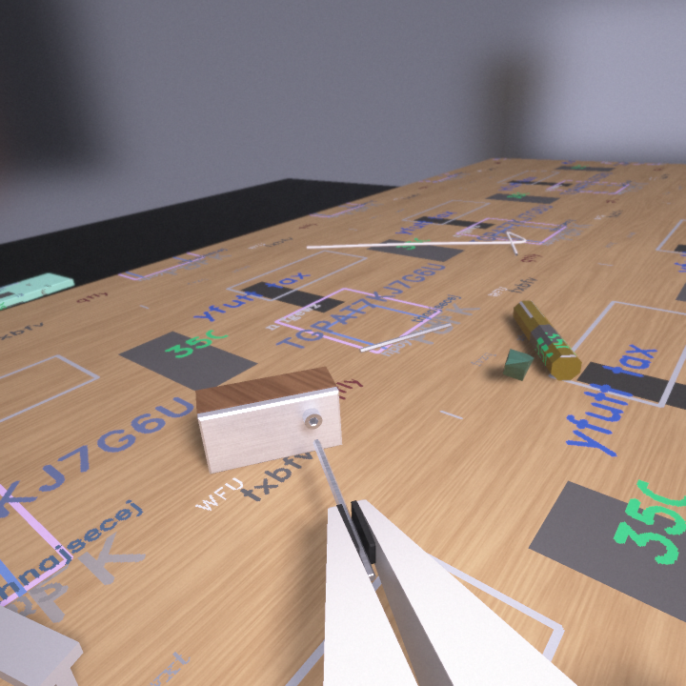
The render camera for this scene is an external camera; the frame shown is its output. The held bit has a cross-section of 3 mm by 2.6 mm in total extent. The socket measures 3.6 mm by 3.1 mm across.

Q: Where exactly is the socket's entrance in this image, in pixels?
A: [313, 421]

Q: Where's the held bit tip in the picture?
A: [316, 441]

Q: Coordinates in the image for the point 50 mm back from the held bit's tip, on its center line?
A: [354, 536]

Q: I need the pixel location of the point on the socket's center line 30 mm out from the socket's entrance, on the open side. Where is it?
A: [332, 466]

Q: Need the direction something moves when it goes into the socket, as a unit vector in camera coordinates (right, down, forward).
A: [-0.27, -0.41, 0.87]

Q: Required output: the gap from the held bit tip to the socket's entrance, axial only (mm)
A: 12.6 mm

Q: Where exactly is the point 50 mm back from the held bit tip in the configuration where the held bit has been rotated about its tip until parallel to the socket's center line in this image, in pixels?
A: [354, 536]

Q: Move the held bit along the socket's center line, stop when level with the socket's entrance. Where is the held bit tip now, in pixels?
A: [309, 424]

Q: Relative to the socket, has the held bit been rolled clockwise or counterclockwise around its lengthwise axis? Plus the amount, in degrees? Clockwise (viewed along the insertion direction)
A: Hard to tell from this view: somewhere between 18 degrees clockwise and 21 degrees counterclockwise. A closer look or another angle would help.

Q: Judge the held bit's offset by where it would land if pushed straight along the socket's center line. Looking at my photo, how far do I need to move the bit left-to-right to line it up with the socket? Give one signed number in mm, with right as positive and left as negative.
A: +2.0 mm

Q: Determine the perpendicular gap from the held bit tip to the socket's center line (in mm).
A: 2.1 mm
